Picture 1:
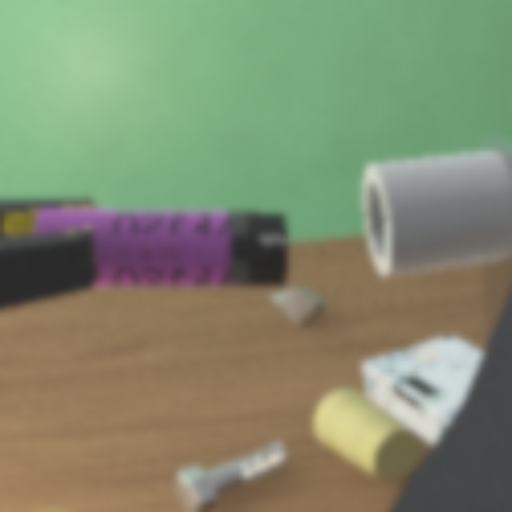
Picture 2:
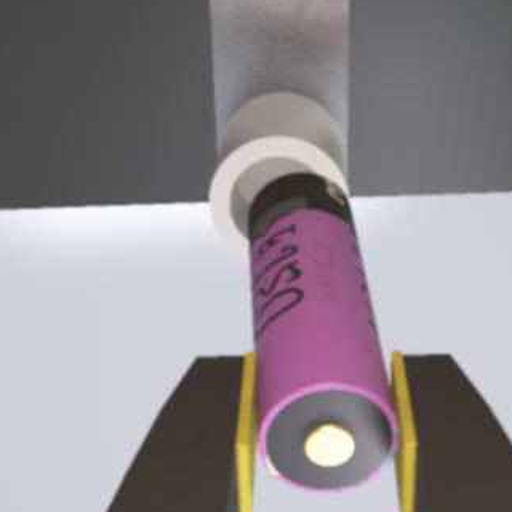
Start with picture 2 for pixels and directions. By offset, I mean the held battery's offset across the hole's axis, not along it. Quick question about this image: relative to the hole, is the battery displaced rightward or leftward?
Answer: It's displaced rightward.

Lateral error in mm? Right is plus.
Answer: 4.5 mm

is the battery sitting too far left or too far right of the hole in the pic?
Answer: too far right

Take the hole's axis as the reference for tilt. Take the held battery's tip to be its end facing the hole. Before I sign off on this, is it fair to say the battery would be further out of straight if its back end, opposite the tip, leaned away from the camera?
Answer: Yes

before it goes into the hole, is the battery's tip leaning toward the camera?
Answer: yes

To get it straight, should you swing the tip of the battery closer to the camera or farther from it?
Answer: farther

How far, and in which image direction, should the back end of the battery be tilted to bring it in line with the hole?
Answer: 4.1° to the left

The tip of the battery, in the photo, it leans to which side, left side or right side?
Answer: left

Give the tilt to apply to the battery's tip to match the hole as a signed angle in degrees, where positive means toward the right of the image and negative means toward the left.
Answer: +4.1°

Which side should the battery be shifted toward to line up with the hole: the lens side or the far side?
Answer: the far side

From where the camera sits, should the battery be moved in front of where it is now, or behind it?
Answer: behind
